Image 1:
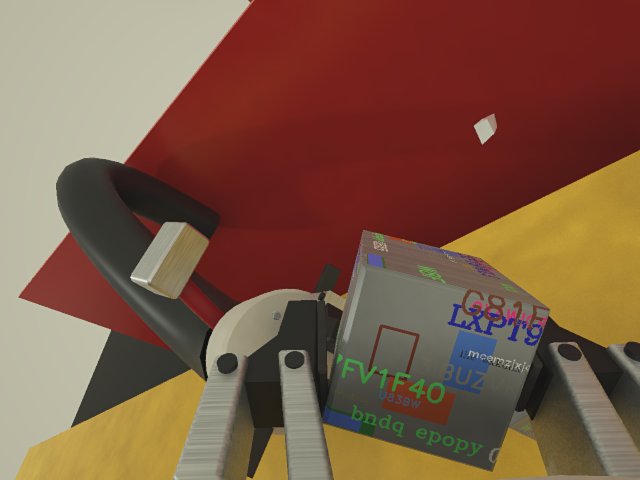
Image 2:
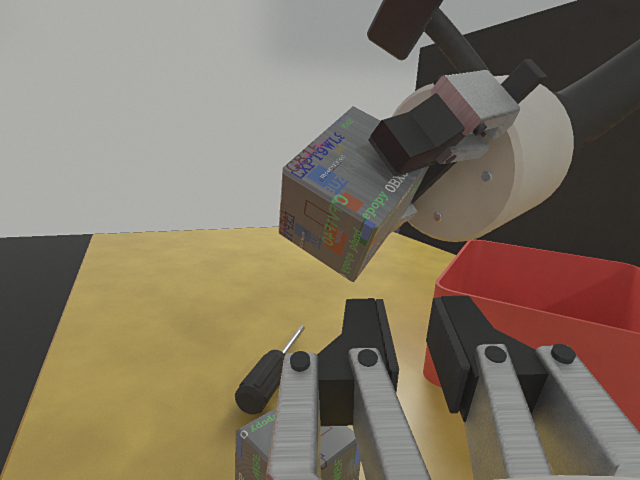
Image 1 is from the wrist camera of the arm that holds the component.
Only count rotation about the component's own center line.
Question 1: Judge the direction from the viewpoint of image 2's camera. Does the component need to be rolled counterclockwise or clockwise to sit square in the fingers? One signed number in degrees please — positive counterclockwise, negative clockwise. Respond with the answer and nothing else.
-15

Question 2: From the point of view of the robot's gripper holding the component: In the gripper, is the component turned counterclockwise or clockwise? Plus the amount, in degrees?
Clockwise, 15 deg

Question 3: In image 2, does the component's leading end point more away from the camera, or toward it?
Toward

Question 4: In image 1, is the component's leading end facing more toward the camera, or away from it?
Away

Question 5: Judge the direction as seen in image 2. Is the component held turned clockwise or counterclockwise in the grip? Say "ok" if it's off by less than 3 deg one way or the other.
Counterclockwise

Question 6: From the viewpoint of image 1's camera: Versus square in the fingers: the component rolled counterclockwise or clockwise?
Clockwise
